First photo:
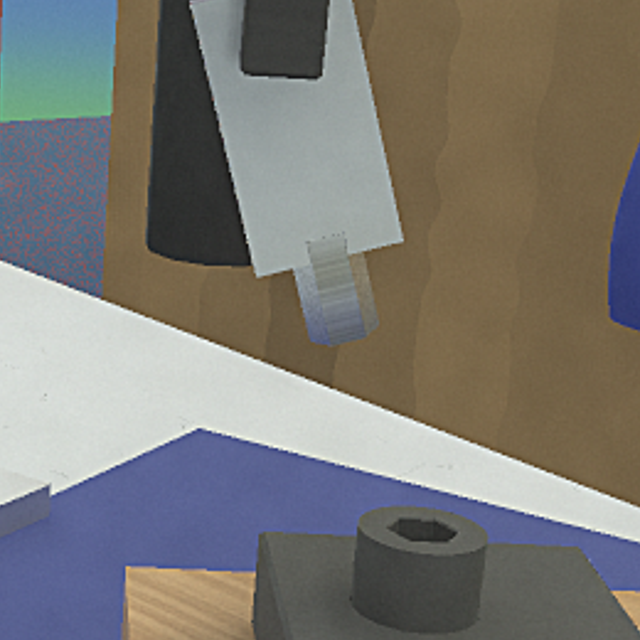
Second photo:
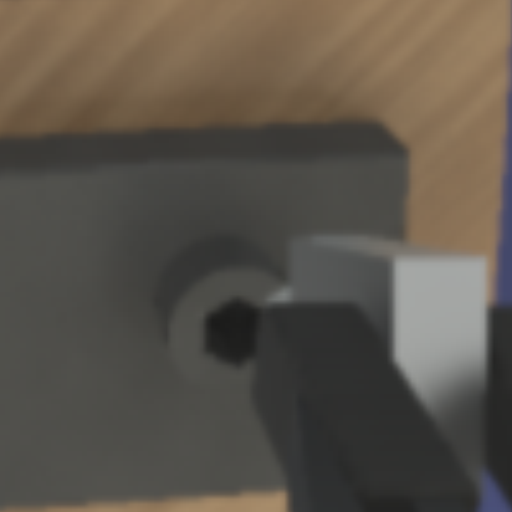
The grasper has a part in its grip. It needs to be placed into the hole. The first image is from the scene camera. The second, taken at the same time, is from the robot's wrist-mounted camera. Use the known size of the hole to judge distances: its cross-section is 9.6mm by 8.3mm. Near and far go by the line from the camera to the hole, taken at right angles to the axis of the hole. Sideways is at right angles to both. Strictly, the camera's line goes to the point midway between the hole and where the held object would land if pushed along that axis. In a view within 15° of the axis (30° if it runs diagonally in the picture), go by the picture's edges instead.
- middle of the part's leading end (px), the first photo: (345, 334)
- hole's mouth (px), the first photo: (422, 529)
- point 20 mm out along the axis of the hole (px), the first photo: (438, 389)
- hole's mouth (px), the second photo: (236, 333)
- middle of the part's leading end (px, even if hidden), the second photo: (301, 321)
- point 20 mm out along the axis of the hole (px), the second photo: (270, 403)
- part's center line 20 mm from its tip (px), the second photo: (350, 342)
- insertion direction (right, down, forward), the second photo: [0.00, -0.41, 0.91]
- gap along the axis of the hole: 26.5 mm
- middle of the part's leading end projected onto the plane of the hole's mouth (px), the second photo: (250, 235)
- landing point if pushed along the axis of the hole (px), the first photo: (326, 520)
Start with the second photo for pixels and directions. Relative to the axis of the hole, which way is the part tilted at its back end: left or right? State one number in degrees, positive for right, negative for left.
8
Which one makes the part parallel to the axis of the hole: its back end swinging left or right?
left
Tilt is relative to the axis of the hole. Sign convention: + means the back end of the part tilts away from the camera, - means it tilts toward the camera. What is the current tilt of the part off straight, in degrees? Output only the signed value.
-16
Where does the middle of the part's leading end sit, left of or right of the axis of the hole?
right
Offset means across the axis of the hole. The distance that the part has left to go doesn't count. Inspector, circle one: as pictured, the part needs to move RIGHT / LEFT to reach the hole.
Left
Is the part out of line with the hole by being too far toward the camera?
Yes
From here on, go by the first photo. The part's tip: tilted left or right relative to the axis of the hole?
right
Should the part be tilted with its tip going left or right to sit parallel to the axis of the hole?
left
